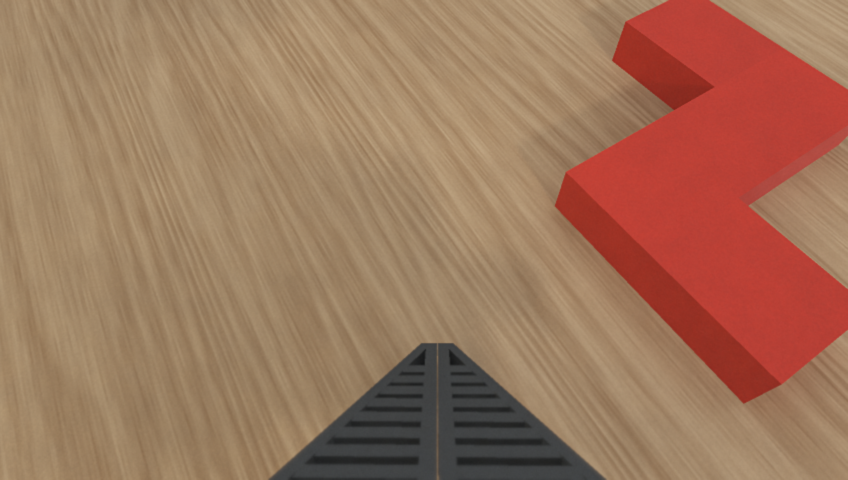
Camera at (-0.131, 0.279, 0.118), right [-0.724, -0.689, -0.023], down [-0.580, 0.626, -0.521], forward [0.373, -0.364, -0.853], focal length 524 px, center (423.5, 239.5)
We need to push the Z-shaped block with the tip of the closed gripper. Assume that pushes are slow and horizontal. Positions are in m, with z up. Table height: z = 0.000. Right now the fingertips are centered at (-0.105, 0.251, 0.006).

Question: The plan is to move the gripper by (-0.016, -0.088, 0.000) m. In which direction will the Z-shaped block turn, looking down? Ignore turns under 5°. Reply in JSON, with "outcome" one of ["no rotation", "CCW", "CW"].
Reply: {"outcome": "no rotation"}
